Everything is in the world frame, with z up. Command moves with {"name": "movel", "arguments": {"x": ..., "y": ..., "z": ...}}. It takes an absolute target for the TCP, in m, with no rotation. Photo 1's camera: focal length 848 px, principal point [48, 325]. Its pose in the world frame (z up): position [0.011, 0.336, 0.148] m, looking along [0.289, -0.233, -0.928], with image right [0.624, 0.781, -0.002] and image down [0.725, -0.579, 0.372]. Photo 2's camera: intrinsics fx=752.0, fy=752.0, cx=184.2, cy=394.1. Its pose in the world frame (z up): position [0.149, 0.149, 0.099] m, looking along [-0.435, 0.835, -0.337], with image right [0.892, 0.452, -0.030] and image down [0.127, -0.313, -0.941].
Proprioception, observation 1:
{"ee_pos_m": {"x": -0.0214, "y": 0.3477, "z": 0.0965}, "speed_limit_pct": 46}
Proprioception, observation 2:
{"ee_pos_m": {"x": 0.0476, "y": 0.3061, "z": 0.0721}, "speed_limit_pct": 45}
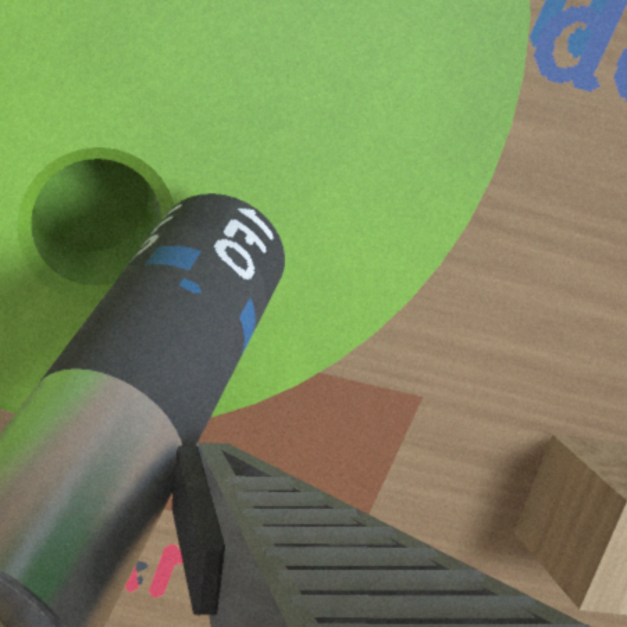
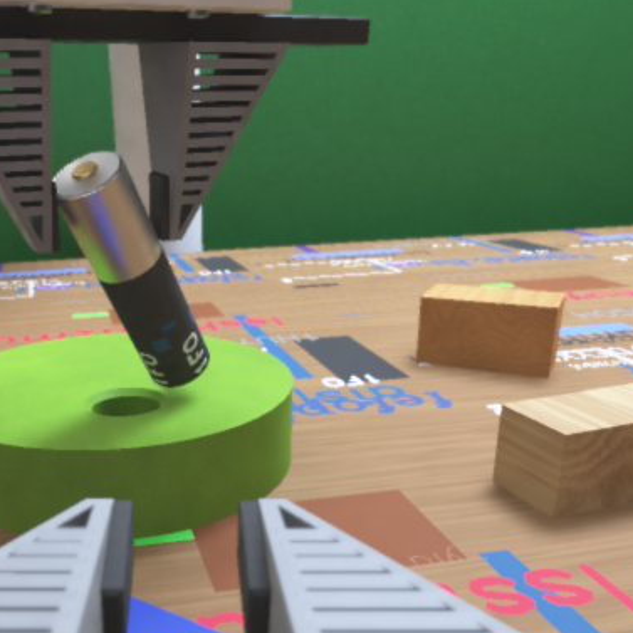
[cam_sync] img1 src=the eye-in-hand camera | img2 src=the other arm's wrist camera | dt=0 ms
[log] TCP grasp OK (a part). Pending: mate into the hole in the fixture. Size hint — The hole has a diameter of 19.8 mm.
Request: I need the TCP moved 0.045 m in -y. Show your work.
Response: Now at {"x": 0.0476, "y": 0.3061, "z": 0.0721}
Move by {"x": 0.0000, "y": -0.0450, "z": 0.0000}
x: 0.0476 + 0.0000 = 0.0476
y: 0.3061 - 0.0450 = 0.2611
z: 0.0721 + 0.0000 = 0.0721
Answer: {"name": "movel", "arguments": {"x": 0.0476, "y": 0.2611, "z": 0.0721}}
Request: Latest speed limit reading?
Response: 45%
